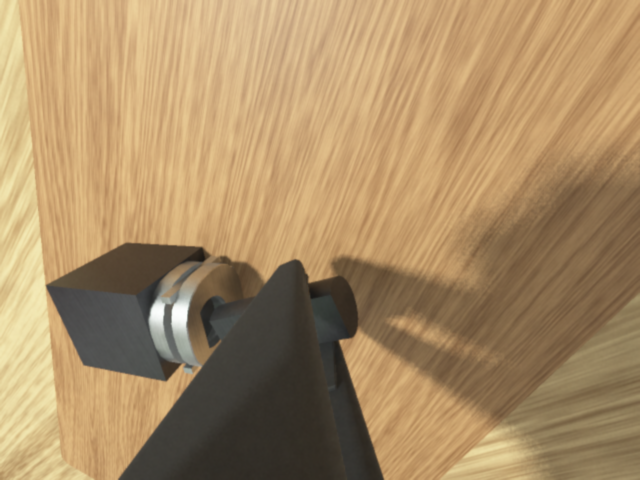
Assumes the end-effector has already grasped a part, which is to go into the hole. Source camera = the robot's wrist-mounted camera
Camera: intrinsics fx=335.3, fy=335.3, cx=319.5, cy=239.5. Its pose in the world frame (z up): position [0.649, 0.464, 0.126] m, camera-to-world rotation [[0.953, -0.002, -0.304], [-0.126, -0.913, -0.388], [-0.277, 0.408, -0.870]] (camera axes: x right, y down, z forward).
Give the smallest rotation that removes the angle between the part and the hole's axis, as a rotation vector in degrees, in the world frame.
[0, 1, -20]
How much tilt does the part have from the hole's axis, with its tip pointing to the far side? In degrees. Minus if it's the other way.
+14
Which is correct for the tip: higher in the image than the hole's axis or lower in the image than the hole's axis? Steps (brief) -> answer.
Tip at [228, 329], hole at [213, 321]
Gap along the axis ≈ 9.9 mm
Pushed straight in, it lands at [208, 326]
Its miss has a component of 5.8 px toward the bottom of the picture
Scale that way ≈ 2.45 px/mm
Offset = 5.8 / 2.45 = 2.4 mm
Final answer: lower
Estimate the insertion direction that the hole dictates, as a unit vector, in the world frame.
[-1.00, 0.05, 0.00]
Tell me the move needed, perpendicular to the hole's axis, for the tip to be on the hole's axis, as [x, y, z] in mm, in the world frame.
[0.0, -0.3, -3.9]
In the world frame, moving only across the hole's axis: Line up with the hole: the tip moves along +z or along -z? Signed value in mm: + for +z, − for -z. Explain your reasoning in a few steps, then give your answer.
Move toward the bottom of the picture ≈ -2.4 mm, along [-0.04, -0.75, 0.67]
Move to the far side ≈ 3.2 mm, along [-0.03, -0.67, -0.75]
z: -2.4 × 0.67 + 3.2 × -0.75 = -4.0 mm
Final answer: -4.0
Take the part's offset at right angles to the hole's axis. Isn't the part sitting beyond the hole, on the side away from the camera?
No
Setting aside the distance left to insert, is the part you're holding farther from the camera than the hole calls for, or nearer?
Nearer
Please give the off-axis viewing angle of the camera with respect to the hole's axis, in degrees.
57 degrees
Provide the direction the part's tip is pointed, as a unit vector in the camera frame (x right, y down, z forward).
[-0.87, 0.26, 0.42]
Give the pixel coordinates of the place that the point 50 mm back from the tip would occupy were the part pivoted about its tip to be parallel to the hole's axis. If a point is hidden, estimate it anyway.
[347, 345]
